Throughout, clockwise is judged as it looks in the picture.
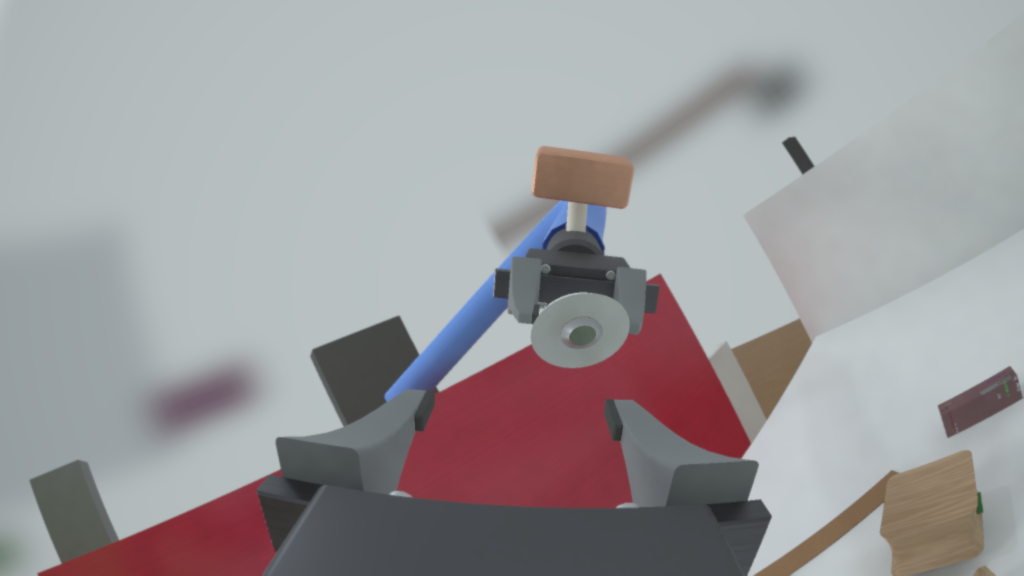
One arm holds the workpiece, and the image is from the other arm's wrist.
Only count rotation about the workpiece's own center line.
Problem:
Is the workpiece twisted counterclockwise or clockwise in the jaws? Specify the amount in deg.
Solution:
counterclockwise, 20°
